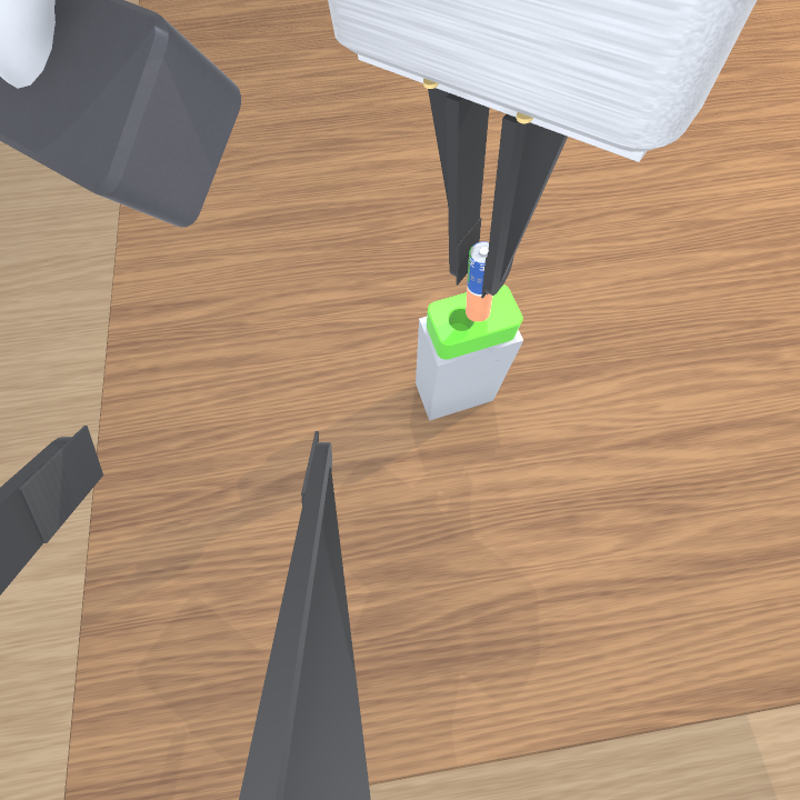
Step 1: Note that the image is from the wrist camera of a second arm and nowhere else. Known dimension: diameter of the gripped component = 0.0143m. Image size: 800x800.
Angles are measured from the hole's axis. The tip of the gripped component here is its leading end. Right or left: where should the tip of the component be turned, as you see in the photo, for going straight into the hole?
left
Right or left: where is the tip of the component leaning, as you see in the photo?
right
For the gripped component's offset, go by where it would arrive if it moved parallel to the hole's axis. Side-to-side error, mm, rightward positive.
8.4 mm
